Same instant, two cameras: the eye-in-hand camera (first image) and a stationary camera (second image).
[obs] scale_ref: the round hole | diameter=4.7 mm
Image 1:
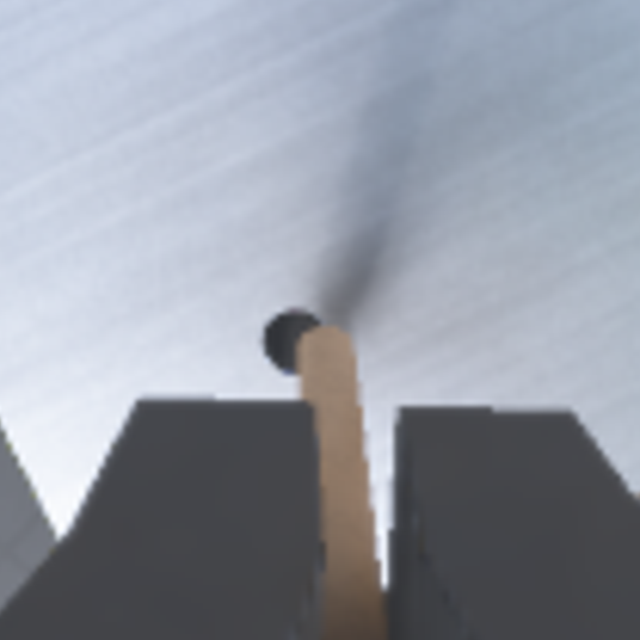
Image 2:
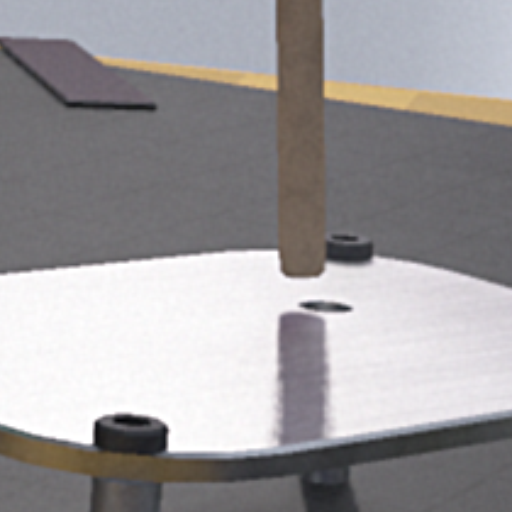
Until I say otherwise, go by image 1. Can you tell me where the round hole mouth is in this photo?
(295, 342)

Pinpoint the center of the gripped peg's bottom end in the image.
(325, 350)

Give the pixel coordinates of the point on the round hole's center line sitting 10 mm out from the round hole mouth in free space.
(288, 366)

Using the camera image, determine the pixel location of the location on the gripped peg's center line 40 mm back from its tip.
(344, 596)

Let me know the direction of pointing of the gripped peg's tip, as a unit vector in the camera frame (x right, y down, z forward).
[-0.03, -0.27, 0.96]

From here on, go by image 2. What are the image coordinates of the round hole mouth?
(325, 306)

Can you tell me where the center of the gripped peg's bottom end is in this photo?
(302, 277)

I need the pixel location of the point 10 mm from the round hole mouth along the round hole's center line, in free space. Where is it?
(335, 193)

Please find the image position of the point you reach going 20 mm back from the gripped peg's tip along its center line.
(300, 43)

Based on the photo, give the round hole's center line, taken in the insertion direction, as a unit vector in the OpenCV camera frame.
[-0.08, 0.97, 0.23]

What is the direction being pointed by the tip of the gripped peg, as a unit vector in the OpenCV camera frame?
[0.01, 1.00, 0.10]

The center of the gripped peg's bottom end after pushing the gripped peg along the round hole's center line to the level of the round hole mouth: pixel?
(300, 305)

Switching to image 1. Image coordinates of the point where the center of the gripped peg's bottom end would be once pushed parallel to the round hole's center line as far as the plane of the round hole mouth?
(326, 344)

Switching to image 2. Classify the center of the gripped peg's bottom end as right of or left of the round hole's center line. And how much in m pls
left, 0.002 m

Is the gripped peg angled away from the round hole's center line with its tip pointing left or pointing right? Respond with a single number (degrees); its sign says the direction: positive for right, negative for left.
5

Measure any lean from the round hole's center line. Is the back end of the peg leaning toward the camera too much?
No
